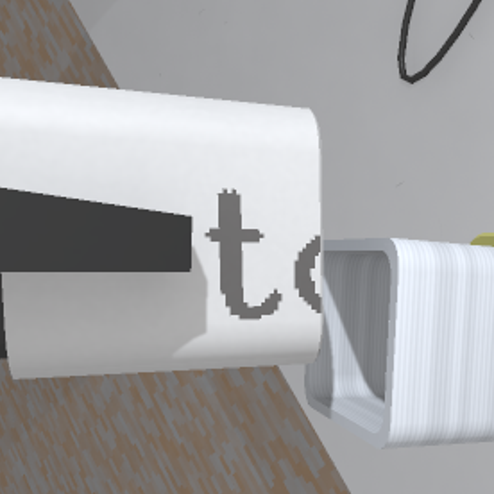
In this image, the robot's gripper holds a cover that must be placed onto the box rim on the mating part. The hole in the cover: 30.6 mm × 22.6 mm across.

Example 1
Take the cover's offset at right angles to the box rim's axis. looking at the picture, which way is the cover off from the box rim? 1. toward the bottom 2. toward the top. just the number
2
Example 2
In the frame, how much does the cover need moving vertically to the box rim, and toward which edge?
10 mm, toward the bottom edge
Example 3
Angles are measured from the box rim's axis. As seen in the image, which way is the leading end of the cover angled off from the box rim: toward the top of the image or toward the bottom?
top
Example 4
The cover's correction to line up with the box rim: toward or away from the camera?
Toward
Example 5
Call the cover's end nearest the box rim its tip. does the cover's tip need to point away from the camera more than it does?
yes
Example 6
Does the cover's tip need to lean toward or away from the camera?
It needs to lean away from the camera.
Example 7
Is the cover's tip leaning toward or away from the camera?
It's leaning toward the camera.
